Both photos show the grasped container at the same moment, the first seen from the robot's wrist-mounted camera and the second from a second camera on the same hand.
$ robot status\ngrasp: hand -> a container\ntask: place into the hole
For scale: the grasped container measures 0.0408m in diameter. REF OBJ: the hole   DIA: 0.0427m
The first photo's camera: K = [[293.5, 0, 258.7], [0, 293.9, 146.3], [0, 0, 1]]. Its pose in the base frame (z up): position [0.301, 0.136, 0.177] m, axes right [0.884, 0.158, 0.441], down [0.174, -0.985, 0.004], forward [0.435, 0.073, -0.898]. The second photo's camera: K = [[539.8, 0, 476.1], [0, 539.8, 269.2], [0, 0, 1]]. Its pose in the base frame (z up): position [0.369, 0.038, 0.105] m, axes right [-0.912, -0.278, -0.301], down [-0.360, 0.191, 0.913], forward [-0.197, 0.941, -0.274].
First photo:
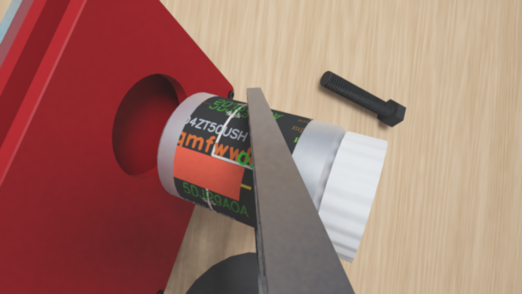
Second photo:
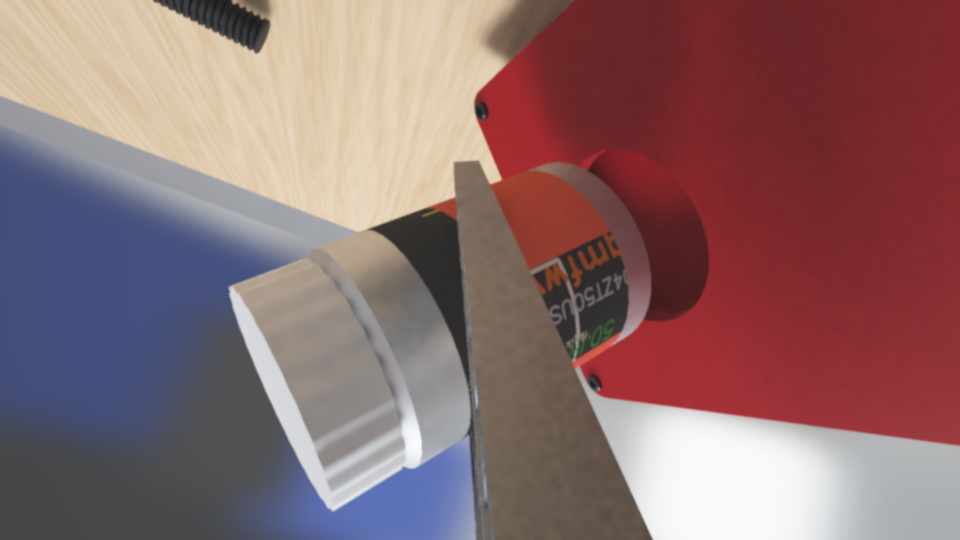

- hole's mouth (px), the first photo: x=156, y=127
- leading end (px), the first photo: x=190, y=143
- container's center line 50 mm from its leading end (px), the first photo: x=315, y=183
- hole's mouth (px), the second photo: x=627, y=238
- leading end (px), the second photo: x=580, y=251
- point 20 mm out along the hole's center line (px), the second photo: x=565, y=270
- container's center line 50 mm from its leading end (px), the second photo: x=376, y=350
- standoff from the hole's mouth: 15.7 mm
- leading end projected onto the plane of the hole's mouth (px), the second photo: x=629, y=226
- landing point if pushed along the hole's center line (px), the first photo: x=159, y=134
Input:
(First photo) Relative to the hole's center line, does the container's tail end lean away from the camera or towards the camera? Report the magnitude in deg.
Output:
0°
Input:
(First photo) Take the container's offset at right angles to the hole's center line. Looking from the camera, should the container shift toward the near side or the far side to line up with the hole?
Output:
Near side
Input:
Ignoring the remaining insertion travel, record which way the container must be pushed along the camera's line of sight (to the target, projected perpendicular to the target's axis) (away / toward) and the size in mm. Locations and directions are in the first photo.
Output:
Toward, 2.3 mm
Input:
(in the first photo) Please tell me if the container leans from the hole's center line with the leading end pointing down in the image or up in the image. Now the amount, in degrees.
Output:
up, 1°
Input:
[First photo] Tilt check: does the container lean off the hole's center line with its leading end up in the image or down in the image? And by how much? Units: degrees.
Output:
up, 1°
